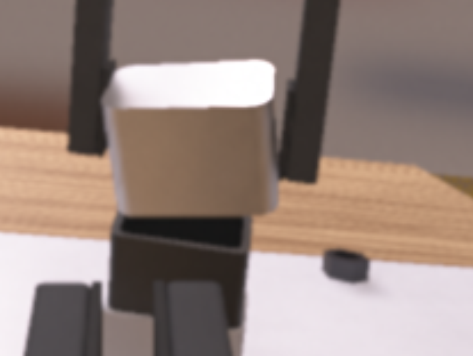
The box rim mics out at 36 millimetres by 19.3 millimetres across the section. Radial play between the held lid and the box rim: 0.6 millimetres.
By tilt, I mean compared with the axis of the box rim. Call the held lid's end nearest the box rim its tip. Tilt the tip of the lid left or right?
Left
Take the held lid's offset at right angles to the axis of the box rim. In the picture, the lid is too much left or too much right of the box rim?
Too much right
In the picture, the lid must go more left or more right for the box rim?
More left
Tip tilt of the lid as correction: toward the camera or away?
As correction, the tip should be tilted 3° toward the camera.
